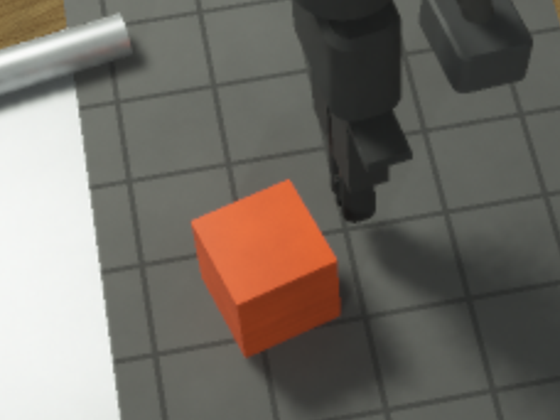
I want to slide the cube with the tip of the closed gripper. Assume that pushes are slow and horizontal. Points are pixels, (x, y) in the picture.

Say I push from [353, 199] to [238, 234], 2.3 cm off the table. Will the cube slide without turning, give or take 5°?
No
